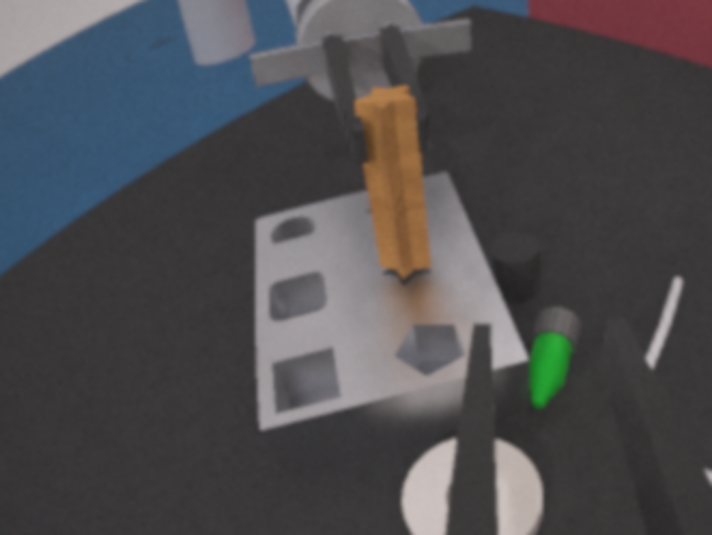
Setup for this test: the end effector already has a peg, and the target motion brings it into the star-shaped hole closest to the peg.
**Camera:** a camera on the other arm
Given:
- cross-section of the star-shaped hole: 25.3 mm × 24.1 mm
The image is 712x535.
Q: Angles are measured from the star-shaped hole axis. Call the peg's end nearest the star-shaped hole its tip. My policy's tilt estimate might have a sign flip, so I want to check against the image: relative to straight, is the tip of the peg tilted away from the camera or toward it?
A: The tip is tilted toward the camera.

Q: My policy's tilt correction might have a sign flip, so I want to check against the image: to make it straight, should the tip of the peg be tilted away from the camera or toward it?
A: The tip should be tilted away from the camera.

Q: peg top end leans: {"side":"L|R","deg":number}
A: {"side":"R","deg":3}
